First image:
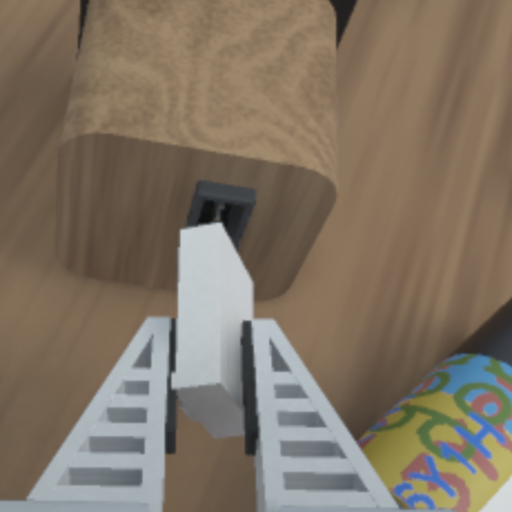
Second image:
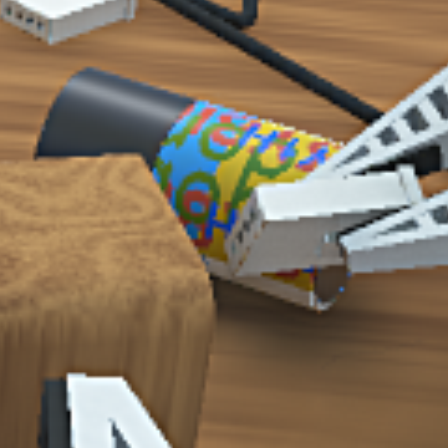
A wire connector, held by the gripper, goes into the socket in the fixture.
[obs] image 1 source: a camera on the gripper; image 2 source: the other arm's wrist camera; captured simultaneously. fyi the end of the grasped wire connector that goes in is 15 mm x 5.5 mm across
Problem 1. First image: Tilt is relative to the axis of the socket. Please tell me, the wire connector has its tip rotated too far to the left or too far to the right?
Too far to the left.

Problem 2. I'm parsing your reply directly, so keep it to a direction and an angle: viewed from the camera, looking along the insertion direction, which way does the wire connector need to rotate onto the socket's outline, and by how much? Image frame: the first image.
clockwise 28°

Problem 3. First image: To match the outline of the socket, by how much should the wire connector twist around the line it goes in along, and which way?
Clockwise, 28°.

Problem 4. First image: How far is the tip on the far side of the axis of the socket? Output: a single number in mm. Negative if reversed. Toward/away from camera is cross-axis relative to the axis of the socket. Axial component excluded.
-9.0

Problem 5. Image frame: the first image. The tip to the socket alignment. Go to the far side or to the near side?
far side

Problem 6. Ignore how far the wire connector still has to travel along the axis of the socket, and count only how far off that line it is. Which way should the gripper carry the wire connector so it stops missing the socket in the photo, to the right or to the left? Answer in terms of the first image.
It should carry it to the left.

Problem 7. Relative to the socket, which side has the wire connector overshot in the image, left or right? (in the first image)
Right

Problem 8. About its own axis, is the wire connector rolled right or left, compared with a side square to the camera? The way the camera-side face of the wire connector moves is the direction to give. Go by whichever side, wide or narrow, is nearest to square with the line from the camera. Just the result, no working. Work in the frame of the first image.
left

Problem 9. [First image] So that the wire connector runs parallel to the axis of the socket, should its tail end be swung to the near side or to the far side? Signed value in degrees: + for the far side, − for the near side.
0

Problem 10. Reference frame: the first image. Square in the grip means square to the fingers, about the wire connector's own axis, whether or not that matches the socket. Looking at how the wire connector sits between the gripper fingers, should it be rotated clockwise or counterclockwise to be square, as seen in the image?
Clockwise

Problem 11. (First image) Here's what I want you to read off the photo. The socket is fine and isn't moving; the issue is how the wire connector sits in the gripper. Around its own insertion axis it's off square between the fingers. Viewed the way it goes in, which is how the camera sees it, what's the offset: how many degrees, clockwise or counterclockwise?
20 degrees counterclockwise
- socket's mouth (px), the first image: (215, 232)
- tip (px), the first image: (217, 255)
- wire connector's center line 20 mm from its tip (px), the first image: (217, 389)
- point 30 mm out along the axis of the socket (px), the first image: (200, 417)
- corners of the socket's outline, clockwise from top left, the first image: (204, 199), (246, 206), (224, 262), (187, 256)
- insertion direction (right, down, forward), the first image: [0.07, -0.87, 0.49]
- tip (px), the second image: (243, 232)
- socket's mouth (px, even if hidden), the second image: (165, 289)
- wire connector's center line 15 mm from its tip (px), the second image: (344, 221)
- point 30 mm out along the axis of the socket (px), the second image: (368, 275)
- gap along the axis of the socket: 9.8 mm
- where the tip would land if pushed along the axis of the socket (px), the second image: (174, 236)
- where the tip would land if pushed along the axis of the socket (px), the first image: (222, 197)

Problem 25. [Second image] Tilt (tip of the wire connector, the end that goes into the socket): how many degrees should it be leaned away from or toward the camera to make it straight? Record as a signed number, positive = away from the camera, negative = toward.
2°

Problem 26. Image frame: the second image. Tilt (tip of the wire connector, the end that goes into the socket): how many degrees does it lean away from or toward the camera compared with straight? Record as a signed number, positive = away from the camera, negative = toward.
-2°
